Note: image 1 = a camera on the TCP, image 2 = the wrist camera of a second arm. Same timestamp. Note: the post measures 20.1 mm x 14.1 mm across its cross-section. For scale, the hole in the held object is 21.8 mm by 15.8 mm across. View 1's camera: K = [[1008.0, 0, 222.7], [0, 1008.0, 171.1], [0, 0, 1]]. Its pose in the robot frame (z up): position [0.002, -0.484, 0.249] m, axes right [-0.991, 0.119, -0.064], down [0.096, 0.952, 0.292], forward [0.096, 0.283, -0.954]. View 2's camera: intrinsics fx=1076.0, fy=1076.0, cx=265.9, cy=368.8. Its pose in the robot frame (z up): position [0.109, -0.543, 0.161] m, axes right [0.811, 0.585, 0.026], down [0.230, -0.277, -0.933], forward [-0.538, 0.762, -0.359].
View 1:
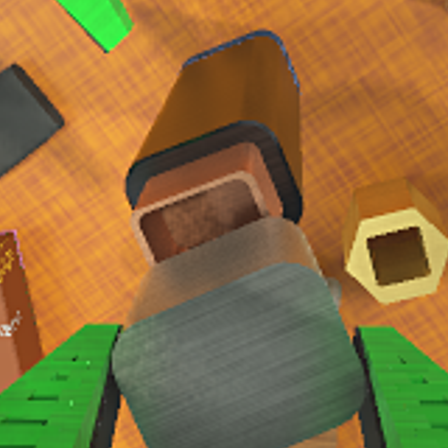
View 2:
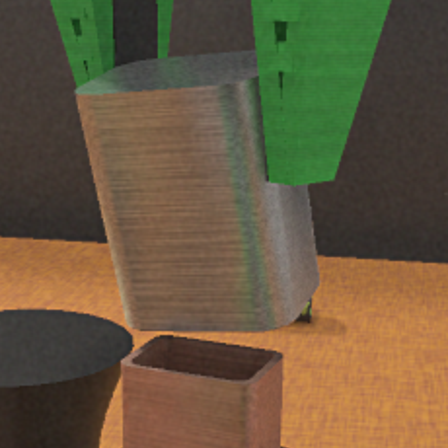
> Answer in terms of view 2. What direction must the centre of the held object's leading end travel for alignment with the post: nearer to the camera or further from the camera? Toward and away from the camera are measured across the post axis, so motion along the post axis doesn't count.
Nearer

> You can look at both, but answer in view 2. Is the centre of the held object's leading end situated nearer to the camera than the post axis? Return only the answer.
No

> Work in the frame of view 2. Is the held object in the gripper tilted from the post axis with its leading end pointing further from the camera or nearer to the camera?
Further

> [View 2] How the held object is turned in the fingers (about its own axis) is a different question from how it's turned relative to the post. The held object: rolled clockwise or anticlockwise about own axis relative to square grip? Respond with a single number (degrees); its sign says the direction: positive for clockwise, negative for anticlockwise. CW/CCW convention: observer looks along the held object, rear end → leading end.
-24

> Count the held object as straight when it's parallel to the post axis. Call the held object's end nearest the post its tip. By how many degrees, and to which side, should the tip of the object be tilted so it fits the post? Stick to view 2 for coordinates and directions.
10° to the left

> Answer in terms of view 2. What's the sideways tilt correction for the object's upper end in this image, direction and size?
Right, 10°

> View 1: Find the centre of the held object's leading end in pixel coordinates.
(236, 303)

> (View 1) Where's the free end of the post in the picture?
(205, 232)

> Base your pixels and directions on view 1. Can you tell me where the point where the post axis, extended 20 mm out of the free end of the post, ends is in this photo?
(192, 286)

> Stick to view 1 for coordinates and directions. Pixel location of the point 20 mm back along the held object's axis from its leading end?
(238, 340)

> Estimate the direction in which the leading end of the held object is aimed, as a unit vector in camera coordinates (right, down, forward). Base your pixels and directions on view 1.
[0.00, -0.11, 0.99]

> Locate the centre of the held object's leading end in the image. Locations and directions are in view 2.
(224, 302)

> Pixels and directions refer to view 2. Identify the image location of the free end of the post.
(203, 358)

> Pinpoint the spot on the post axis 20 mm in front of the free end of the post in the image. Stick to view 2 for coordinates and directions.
(204, 217)

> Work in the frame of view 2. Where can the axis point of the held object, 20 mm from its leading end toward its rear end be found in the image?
(200, 170)

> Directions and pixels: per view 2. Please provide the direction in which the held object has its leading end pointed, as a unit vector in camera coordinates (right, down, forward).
[0.14, 0.88, 0.45]

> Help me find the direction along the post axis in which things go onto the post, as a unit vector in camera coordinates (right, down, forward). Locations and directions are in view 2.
[-0.03, 0.93, 0.36]

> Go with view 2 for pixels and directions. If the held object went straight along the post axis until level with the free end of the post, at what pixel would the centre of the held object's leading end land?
(223, 335)

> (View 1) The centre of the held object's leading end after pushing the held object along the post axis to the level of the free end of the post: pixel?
(238, 289)
